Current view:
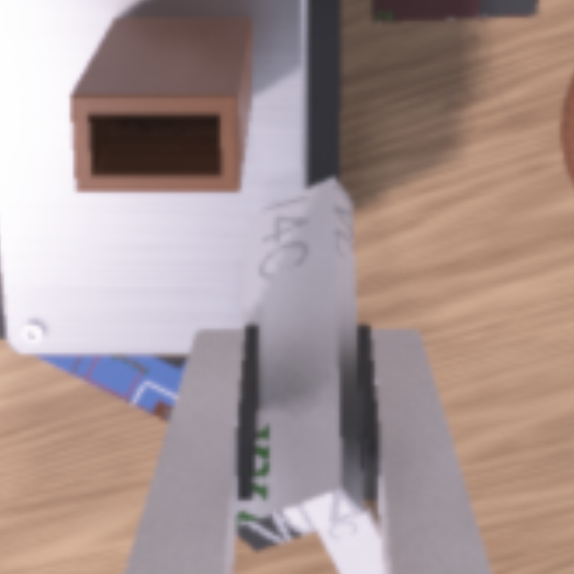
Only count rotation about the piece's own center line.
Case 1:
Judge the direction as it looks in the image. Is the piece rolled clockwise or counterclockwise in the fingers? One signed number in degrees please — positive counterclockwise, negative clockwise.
+31

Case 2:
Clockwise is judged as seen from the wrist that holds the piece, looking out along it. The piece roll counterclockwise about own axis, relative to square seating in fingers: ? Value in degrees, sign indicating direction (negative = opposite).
+31

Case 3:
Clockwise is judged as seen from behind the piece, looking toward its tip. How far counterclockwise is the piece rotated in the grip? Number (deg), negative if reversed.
+31

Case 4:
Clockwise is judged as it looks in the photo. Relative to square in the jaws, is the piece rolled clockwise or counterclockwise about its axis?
counterclockwise
